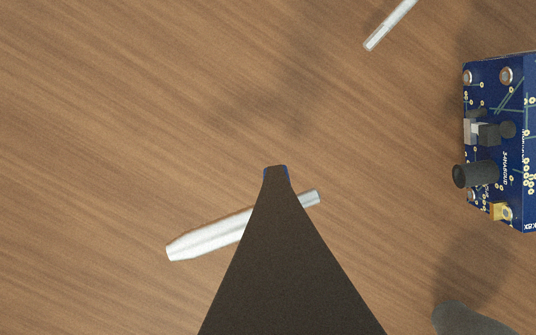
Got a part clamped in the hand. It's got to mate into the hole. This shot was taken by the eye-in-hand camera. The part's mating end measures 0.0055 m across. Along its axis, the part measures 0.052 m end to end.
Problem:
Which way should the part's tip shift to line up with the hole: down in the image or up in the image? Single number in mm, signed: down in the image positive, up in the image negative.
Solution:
1.8
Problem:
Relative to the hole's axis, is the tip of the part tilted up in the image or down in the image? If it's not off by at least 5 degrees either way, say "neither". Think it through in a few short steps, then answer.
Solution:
Tip at [318, 194]
50 mm back along its center line: [175, 250]
If it were straight, that would be at [170, 218]
The difference has a component of 31.8 px down in the image
At about 3.09 px/mm, that's 31.8 / 3.09 = 10.3 mm
Its back end leans asin(10.3 / 50) = 12° that way, so its tip points up in the image
Answer: up
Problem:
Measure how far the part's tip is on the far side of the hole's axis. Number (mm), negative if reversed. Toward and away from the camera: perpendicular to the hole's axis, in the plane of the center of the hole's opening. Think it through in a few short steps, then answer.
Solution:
Tip at [318, 194], hole at [458, 176]
Gap along the axis ≈ 52.6 mm
Pushed straight in, it lands at [476, 168]
Its miss has a component of 19.1 px closer to the camera
Scale that way ≈ 1.59 px/mm
Offset = 19.1 / 1.59 = 12.0 mm
Answer: -12.0
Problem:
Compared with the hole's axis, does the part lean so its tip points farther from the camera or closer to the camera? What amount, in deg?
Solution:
farther, 4 degrees
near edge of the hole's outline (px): [462, 175]
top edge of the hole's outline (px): [456, 168]
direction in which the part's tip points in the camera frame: [0.93, -0.36, 0.08]
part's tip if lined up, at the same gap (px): [315, 200]
